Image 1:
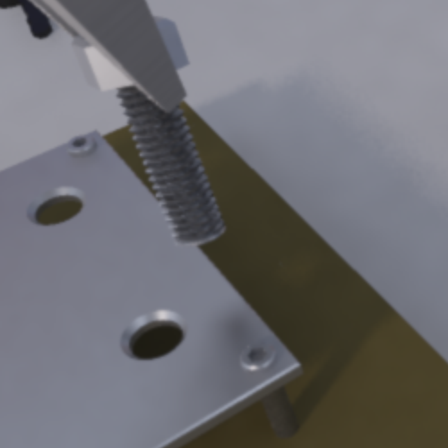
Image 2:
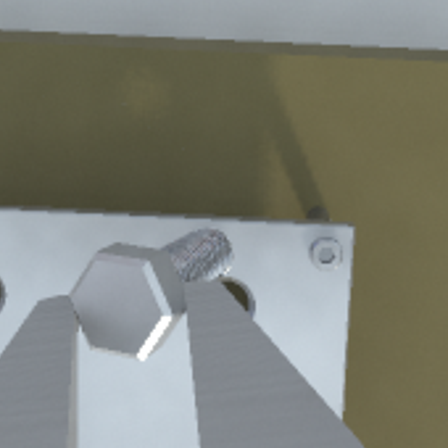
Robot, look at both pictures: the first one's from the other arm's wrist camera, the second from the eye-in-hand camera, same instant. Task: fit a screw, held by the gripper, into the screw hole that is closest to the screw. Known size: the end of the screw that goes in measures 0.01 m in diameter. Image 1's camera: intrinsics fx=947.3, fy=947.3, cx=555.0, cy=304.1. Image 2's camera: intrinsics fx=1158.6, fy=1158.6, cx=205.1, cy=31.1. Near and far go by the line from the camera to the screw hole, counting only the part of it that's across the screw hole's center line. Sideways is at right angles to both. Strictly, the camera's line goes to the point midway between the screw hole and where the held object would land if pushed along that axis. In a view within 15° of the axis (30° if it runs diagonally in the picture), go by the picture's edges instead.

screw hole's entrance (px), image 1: [153, 335]
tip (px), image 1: [200, 235]
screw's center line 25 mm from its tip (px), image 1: [153, 111]
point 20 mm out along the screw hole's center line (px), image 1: [116, 262]
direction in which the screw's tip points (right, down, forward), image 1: [0.16, 0.86, 0.48]
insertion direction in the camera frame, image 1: [0.02, 0.67, 0.74]
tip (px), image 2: [209, 252]
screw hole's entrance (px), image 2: [223, 306]
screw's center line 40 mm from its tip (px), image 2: [116, 307]
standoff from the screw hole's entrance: 14.0 mm
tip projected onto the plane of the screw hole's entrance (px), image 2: [210, 228]
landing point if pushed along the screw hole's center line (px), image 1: [221, 285]

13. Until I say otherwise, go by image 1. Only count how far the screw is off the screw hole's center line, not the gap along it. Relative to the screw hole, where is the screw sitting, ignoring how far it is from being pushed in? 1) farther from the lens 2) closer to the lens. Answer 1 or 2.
1

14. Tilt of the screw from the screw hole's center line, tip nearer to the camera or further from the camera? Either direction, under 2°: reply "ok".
nearer

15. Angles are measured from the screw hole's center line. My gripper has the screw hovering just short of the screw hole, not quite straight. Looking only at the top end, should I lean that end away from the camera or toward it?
Toward the camera.

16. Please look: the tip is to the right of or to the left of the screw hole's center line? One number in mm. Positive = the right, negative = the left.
15.3
